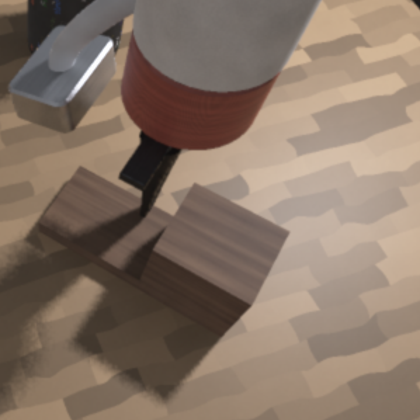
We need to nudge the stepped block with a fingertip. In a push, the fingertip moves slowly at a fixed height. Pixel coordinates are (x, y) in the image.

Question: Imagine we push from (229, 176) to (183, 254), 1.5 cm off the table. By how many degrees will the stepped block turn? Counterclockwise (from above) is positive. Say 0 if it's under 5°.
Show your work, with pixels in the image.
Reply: In the image, it goes mostly down.
The center of mass is at (184, 253). Projected to the push's height, it's at (181, 259).
The push's line passes through the center of mass.
Pushing down, through the center of mass, slides it with almost no turn.
Answer: 0
